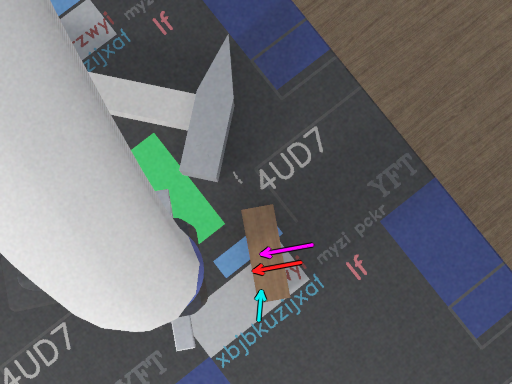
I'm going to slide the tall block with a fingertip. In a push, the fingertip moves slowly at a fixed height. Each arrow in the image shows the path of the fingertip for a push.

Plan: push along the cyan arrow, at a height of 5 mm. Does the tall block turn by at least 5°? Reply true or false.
false
